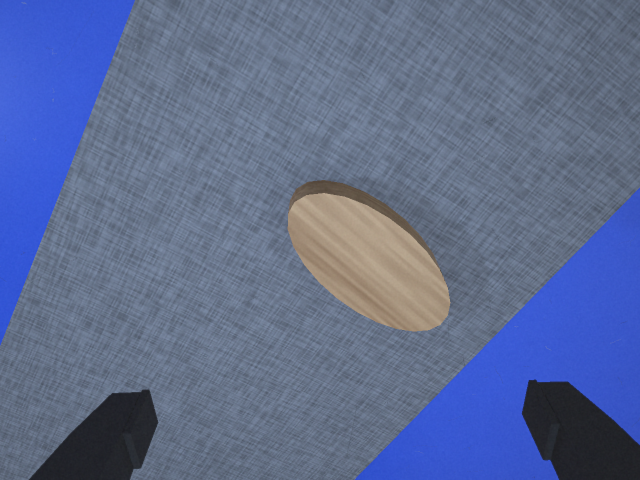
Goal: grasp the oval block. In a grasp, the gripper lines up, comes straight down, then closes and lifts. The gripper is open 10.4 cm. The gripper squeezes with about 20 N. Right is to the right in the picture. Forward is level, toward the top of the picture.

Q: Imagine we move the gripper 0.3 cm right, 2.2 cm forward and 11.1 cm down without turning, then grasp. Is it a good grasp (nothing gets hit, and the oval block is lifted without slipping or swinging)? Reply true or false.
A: false
